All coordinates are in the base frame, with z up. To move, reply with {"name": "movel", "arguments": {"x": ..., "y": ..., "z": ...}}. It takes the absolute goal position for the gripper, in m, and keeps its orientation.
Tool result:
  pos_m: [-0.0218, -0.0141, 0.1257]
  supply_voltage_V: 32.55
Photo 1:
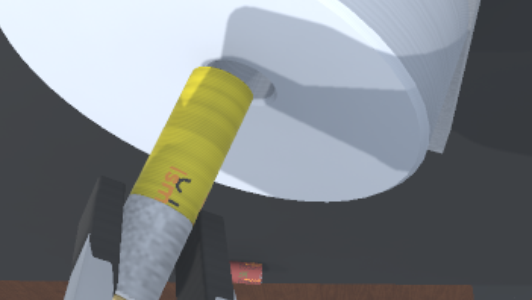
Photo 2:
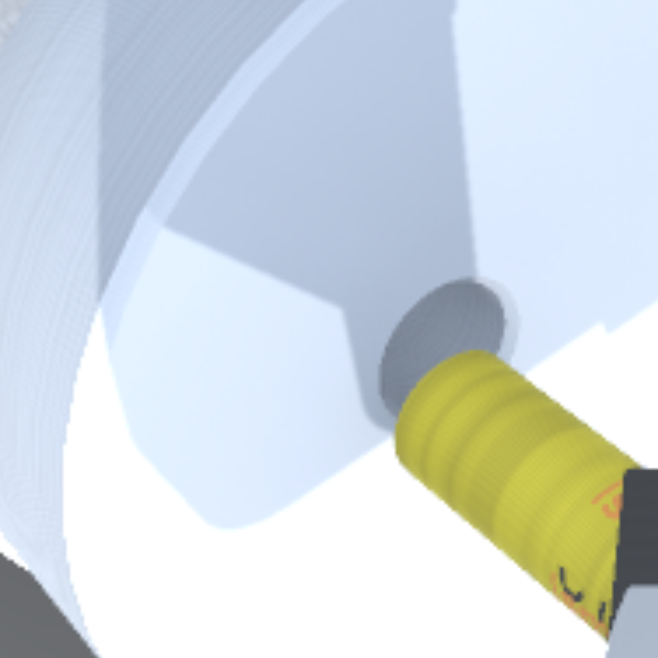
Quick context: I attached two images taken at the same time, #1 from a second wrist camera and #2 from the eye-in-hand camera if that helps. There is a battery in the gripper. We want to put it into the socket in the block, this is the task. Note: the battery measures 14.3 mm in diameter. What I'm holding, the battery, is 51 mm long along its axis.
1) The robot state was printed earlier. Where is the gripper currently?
[-0.0218, -0.0141, 0.1257]
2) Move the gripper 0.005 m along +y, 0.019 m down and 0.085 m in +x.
{"name": "movel", "arguments": {"x": 0.0632, "y": -0.0091, "z": 0.1067}}
